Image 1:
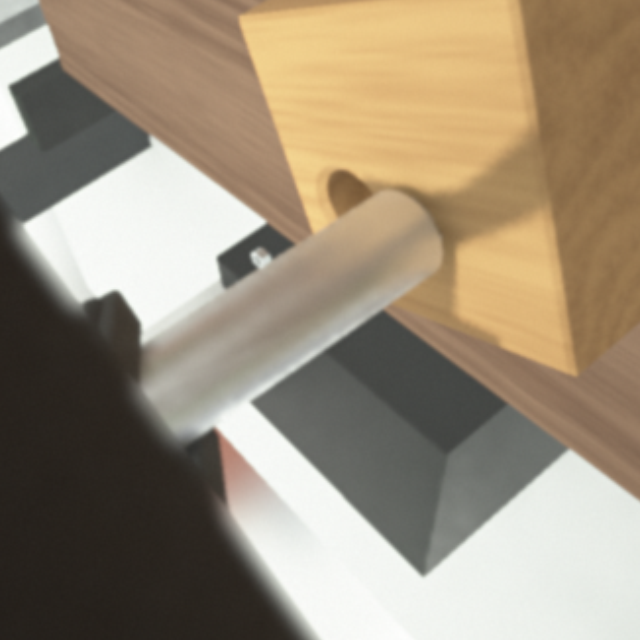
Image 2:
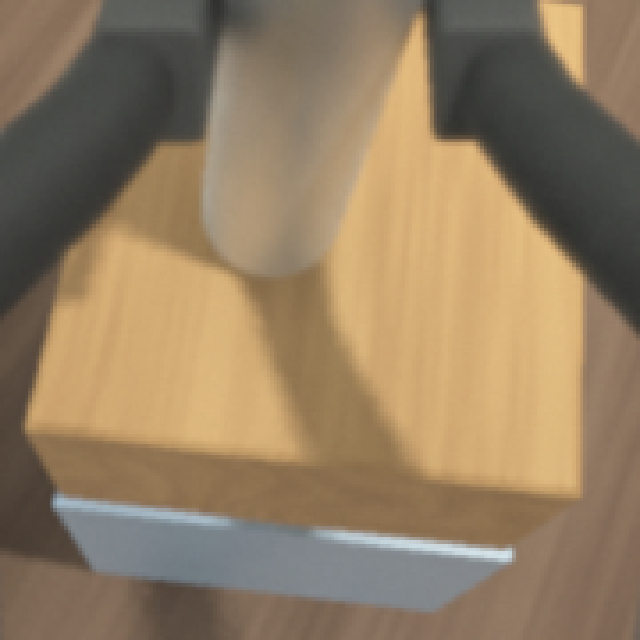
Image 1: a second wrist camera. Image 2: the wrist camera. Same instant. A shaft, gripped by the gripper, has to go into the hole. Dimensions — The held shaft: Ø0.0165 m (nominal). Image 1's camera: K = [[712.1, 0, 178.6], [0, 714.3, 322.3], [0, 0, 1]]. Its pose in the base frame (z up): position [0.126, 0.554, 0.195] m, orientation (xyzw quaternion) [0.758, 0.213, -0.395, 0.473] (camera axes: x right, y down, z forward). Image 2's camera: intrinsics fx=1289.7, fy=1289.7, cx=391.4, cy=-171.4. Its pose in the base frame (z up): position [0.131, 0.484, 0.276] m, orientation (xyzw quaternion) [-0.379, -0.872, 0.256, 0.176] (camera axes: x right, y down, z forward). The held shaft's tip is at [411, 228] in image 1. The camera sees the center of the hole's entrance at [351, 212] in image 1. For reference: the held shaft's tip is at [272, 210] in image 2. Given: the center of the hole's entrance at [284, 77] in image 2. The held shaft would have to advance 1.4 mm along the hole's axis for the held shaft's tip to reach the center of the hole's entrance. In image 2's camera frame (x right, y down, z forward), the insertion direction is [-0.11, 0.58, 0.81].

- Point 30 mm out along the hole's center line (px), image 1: [229, 296]
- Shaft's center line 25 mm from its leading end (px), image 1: [299, 303]
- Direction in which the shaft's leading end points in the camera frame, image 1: [0.81, -0.52, 0.26]
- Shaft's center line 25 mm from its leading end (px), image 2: [290, 129]
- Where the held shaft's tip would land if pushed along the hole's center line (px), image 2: [271, 214]
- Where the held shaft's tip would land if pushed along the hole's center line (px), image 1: [417, 224]

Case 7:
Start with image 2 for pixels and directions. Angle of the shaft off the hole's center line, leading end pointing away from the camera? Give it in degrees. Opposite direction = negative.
0.1

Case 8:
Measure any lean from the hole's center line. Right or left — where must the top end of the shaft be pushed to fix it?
It must be pushed to the left.

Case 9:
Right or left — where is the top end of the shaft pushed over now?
It is pushed over to the right.

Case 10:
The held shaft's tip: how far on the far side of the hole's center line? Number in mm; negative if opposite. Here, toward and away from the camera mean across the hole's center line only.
-18

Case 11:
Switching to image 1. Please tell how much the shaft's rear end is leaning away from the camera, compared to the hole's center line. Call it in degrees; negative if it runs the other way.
-1.2

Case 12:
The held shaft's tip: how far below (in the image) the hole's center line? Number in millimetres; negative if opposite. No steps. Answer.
9

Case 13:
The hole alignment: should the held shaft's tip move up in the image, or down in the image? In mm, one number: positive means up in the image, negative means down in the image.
9
